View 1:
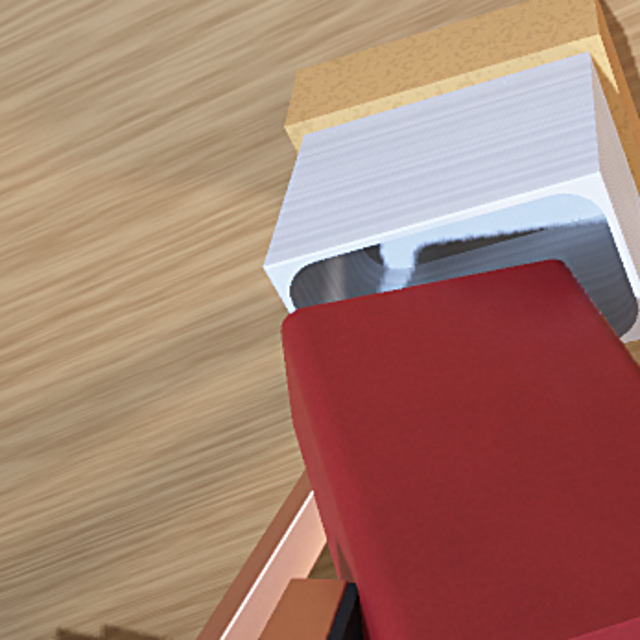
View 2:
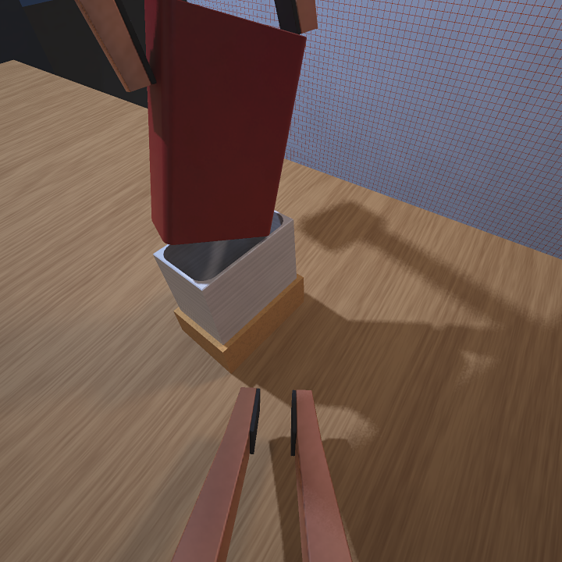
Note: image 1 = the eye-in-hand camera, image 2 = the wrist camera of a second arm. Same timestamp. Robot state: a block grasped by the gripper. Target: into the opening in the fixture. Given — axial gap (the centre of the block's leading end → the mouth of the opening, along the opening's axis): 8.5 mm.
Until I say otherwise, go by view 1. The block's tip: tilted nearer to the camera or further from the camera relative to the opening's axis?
further
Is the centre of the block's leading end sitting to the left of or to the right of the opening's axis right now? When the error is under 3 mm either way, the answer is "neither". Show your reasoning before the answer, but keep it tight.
Tip at (433, 345), opening at (466, 303)
Gap along the axis ≈ 8.5 mm
Pushed straight in, it lands at (437, 312)
Its miss has a component of 28.7 px to the left
Scale that way ≈ 6.14 px/mm
Offset = 28.7 / 6.14 = 4.7 mm
Final answer: left
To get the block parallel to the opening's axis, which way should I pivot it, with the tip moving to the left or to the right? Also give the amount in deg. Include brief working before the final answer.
Tip at (433, 345)
50 mm back along its center line: (541, 565)
If it were straight, that would be at (405, 608)
The difference has a component of 131.4 px to the right
At about 8.05 px/mm, that's 131.4 / 8.05 = 16.3 mm
Its tail end leans asin(16.3 / 50) = 19° that way, so its tip points to the left
Final answer: right, 19°
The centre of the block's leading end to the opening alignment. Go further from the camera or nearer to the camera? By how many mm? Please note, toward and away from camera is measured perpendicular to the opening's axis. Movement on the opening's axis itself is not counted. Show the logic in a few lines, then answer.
View 1: tip at (433, 345), opening at (466, 303)
View 2: tip at (212, 227), opening at (225, 235)
Let g be the gap along the axis, d the offset away from view 1's camera, and s the offset to the right in view 1
s ≈ -4.7 mm
In view 1 it looks 7.1 mm out along the axis: 0.62 g + 0.78 d + 0.01 s = 7.1
In view 2 it looks 4.7 mm out along the axis: 0.78 g - 0.62 d + 0.09 s = 4.7
Solving: g = 8.5 mm, d = 2.4 mm
Final answer: nearer, 2.4 mm
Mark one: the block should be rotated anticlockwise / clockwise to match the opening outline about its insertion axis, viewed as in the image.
anticlockwise
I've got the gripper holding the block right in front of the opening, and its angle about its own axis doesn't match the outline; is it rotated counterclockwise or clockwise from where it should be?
It's rotated 19° clockwise from where it should be.
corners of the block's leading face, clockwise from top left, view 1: (277, 311), (569, 254), (568, 375), (294, 439)
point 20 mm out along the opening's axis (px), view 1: (460, 386)
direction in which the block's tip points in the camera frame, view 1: [-0.39, -0.45, 0.80]
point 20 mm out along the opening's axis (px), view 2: (216, 198)
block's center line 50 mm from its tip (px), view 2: (223, 96)
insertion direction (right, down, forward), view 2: [0.06, 0.66, 0.75]
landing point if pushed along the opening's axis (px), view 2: (217, 241)
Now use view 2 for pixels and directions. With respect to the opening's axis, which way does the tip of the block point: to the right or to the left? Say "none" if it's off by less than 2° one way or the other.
left
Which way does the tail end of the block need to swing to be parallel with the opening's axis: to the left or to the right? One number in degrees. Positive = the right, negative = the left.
-18
